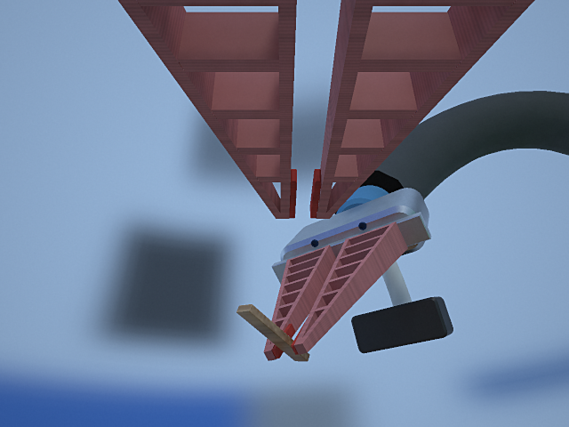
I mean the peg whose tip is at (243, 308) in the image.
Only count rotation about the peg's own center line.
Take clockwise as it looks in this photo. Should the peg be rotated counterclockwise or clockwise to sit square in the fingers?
Counterclockwise
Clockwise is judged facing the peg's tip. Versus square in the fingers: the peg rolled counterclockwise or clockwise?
Clockwise
